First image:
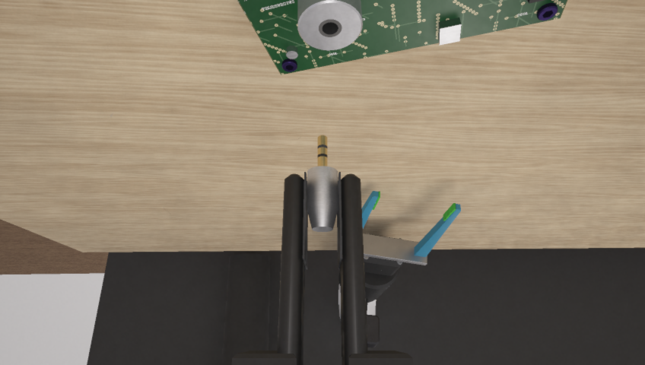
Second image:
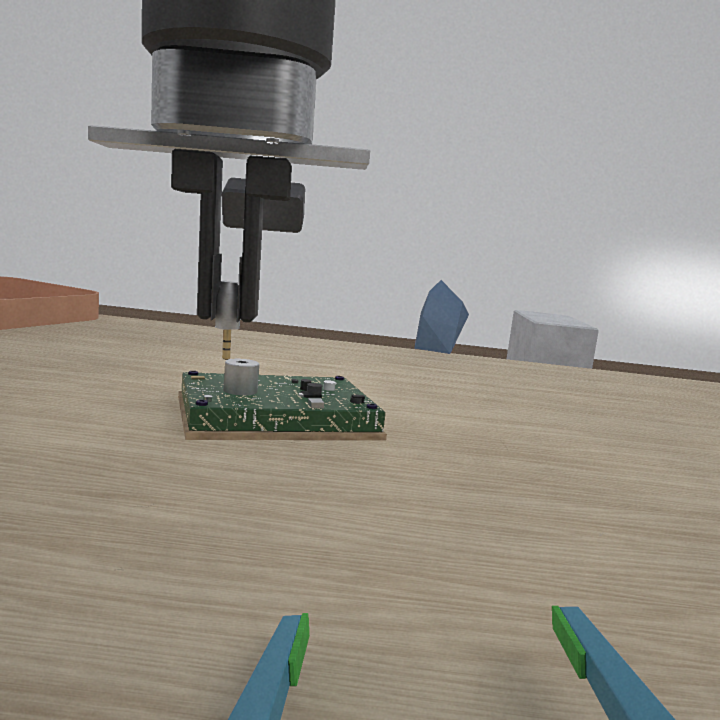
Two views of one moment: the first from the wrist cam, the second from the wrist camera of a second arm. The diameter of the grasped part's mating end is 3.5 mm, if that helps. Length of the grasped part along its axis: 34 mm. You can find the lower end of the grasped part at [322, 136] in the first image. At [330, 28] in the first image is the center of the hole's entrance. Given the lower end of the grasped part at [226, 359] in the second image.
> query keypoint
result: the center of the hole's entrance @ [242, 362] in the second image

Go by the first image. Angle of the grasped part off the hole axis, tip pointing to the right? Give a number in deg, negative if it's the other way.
1
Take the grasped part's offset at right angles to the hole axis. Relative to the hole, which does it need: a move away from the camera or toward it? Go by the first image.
toward
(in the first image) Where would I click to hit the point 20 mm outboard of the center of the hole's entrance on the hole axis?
[332, 91]
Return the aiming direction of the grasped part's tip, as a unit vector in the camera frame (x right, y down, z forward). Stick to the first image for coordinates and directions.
[0.00, -0.92, 0.38]
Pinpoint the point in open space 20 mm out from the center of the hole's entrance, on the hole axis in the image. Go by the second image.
[245, 322]
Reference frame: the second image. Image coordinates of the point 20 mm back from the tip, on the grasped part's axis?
[228, 314]
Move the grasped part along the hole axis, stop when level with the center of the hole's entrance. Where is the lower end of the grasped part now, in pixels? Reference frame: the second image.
[224, 379]
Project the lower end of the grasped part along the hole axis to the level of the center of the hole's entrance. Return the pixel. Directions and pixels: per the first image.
[321, 114]
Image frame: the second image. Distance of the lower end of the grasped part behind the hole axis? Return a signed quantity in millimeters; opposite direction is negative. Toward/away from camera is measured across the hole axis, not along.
-40.5
